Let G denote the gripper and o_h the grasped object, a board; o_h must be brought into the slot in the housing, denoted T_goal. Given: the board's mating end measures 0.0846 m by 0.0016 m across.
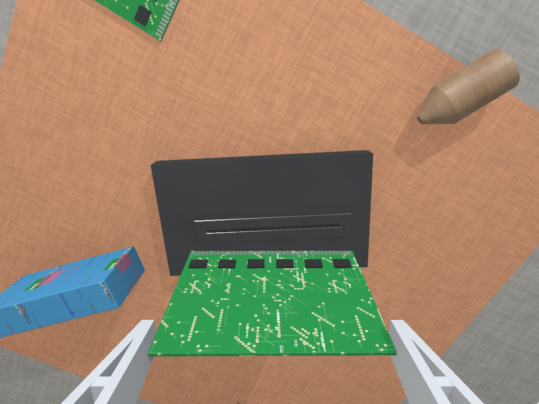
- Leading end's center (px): (271, 252)
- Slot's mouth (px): (273, 228)
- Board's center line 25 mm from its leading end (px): (271, 280)
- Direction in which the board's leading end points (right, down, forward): [-0.01, -0.38, 0.92]
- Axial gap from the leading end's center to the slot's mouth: 36 mm
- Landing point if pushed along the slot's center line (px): (271, 225)
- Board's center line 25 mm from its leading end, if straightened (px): (271, 277)

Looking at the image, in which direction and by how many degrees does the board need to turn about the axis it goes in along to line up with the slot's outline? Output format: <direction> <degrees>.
counterclockwise 3.0

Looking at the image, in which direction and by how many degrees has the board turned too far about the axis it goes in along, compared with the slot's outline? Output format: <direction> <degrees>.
clockwise 3.0

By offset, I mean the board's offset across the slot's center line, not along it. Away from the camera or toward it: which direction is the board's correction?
Away from the camera.

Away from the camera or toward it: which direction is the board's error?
Toward the camera.

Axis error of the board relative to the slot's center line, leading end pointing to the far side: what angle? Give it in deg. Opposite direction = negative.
-2.9

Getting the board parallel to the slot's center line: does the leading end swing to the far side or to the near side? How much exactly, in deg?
2.9° to the far side
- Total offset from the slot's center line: 3 mm
